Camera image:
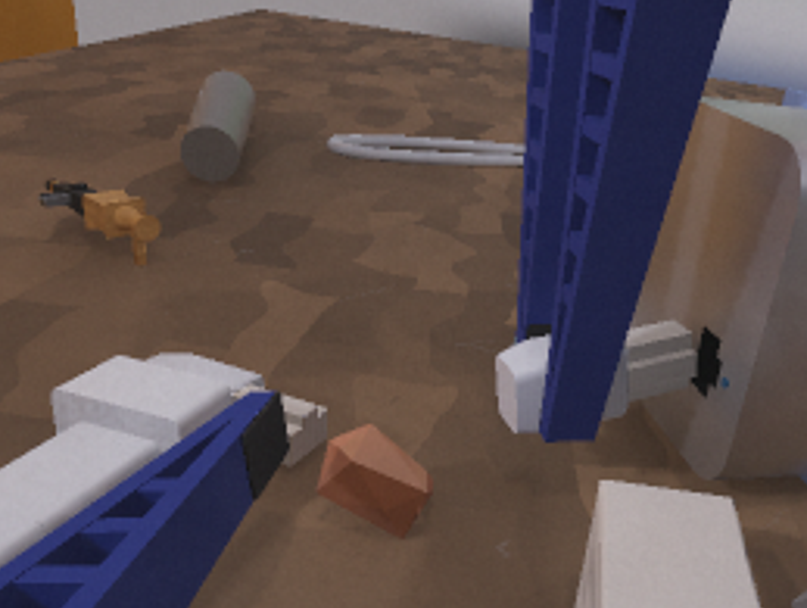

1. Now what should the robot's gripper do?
Swing the held plug's rear end 12 degrees toward the top of the picture and 3 degrees further from the camera, pivoting on its tip. Move the held plug 0.002 m toward the bottom of the picture and 0.006 m nearer to the camera. Then guide it straight in.
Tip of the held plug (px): (682, 353)
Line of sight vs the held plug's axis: 61 degrees
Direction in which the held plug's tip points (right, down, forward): [0.91, -0.22, 0.35]
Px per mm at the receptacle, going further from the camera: 2.6
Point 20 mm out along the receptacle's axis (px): (606, 362)
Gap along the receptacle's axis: 0.002 m
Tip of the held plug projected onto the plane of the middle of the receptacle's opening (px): (690, 353)
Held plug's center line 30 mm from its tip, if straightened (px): (534, 353)
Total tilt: 12 degrees
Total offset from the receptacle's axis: 0.006 m
